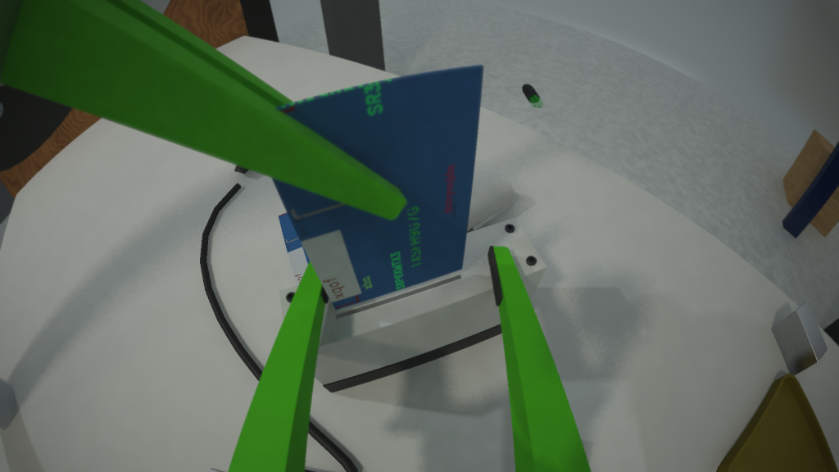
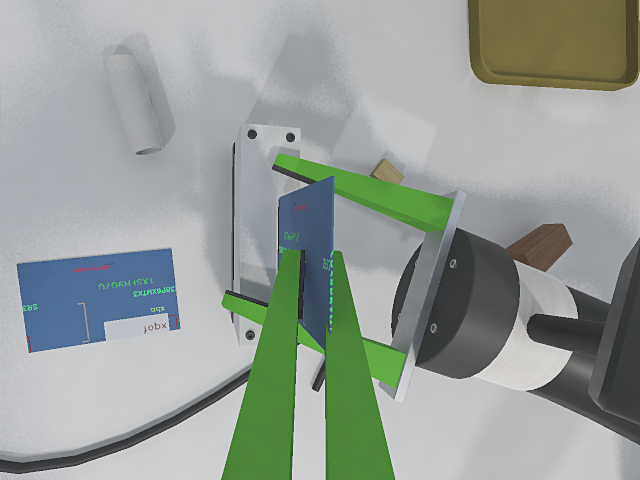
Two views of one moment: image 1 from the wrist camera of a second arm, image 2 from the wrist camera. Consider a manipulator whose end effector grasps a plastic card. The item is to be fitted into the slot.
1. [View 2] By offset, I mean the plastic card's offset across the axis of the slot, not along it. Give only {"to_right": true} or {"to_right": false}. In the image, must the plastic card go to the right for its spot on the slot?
{"to_right": true}
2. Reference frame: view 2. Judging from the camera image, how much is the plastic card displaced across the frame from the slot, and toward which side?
0.8 mm toward the left
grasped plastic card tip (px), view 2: (279, 249)
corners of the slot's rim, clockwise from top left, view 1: (336, 314), (459, 274), (461, 278), (337, 318)
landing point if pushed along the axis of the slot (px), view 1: (400, 294)
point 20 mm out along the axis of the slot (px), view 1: (395, 270)
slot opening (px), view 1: (399, 296)
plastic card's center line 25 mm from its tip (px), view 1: (394, 252)
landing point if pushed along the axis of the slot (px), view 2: (278, 248)
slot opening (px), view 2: (279, 250)
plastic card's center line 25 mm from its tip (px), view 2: (289, 252)
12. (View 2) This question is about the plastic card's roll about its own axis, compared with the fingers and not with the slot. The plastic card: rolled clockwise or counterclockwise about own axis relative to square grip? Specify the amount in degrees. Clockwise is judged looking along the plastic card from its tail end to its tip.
0.1° counterclockwise
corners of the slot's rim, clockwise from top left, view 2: (278, 199), (282, 199), (280, 300), (277, 301)
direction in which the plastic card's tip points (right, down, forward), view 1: [0.03, 0.62, 0.78]
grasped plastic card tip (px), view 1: (399, 289)
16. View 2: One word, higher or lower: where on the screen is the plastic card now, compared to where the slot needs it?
higher
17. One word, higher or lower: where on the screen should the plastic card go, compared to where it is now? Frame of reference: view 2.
lower
